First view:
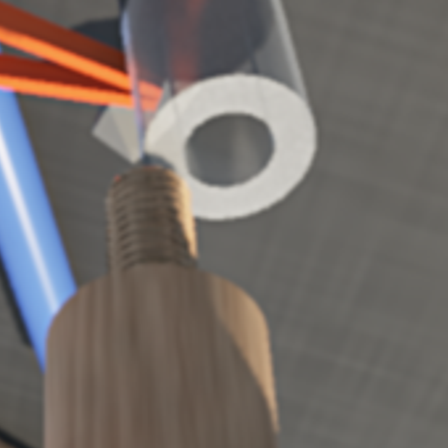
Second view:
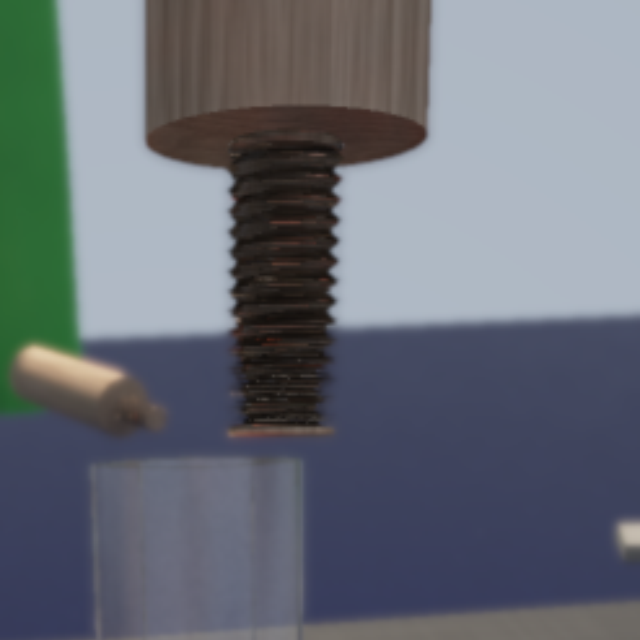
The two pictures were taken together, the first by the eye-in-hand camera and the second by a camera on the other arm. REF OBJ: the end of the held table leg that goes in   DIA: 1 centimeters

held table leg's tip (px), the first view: [148, 197]
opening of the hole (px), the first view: [228, 150]
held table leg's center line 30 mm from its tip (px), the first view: [158, 392]
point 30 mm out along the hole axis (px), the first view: [269, 342]
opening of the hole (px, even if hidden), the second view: [195, 462]
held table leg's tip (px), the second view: [280, 436]
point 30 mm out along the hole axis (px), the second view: [189, 119]
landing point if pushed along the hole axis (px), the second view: [281, 456]
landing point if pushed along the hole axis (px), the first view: [146, 188]
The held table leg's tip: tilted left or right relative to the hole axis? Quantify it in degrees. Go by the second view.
left, 1.3 degrees
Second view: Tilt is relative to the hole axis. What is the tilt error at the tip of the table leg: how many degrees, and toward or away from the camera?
3.5° away from the camera
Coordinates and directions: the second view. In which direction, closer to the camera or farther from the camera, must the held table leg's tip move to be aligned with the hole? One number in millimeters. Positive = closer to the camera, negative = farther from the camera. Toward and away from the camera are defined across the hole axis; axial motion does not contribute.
-7.0
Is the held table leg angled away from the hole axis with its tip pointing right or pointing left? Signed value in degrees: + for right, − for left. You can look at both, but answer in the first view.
3.7
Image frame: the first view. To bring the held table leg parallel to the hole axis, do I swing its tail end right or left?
right
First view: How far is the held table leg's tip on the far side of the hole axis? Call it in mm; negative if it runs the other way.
2.9
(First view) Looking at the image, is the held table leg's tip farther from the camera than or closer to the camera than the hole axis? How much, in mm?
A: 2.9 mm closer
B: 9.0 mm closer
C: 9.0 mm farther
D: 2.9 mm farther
D
